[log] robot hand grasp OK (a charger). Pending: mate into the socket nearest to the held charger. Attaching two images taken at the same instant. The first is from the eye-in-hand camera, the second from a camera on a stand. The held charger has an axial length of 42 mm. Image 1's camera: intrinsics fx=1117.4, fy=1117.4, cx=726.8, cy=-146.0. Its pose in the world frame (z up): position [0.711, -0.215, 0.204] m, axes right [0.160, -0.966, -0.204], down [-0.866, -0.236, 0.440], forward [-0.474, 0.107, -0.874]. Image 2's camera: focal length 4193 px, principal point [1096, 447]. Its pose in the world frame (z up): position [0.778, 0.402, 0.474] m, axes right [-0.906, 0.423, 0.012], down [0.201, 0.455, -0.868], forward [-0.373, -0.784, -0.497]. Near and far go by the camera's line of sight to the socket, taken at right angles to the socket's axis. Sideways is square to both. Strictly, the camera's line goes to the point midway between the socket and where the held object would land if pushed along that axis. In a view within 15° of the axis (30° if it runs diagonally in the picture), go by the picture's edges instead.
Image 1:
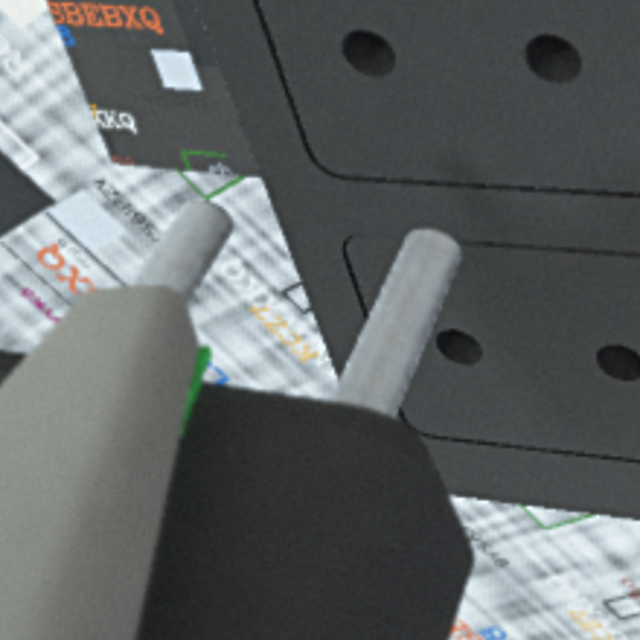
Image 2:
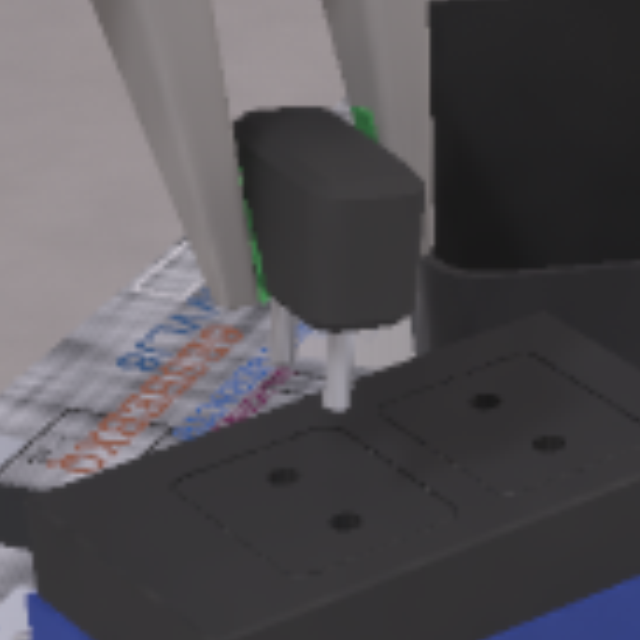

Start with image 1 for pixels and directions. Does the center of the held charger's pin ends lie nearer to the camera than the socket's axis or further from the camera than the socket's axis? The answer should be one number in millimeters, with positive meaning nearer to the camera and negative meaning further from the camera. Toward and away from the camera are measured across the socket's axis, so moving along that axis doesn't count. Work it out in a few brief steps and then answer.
Image 1: leading end at [321, 227], socket at [458, 56]
Image 2: leading end at [308, 384], socket at [314, 499]
Let g be the gap along the axis, d the offset away from image 1's camera, and s the offset to the right in image 1
s ≈ -1.2 mm
In image 1 it looks 16.2 mm out along the axis: 0.7 g + 0.71 d + 0.01 s = 16.2
In image 2 it looks 0.8 mm across the axis (right is positive): 0.98 d + 0.19 s = 0.8
Solving: g = 22.1 mm, d = 1.0 mm
So: -1.0
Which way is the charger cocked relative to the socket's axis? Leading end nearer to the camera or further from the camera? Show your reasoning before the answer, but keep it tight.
If it were straight, the charger would be seen about 54° from end-on
It's seen about 62° from end-on
Its back end leans 62 - 54 = 8° further from the camera, so its leading end points nearer to the camera
So: Nearer
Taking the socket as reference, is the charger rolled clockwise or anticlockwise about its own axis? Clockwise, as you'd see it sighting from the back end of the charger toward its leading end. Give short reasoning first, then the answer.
Across its leading end, its midline runs from [188, 210] to [462, 244]
Matched to the socket, that would run from [192, 218] to [459, 236]
So it's rolled about 5° clockwise
So: Clockwise
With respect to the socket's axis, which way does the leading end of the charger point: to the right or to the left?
Left
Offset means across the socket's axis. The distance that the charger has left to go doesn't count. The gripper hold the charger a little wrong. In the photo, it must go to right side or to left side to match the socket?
Right side
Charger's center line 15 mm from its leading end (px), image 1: [217, 419]
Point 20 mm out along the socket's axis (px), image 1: [353, 208]
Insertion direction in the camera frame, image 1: [0.20, -0.44, 0.87]
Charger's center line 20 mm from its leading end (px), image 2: [317, 269]
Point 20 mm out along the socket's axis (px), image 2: [304, 392]
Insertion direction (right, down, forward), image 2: [-0.01, 0.87, 0.50]
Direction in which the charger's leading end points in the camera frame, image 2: [-0.14, 0.91, 0.39]
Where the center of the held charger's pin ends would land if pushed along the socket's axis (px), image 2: [319, 502]
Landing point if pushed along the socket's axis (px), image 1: [443, 56]
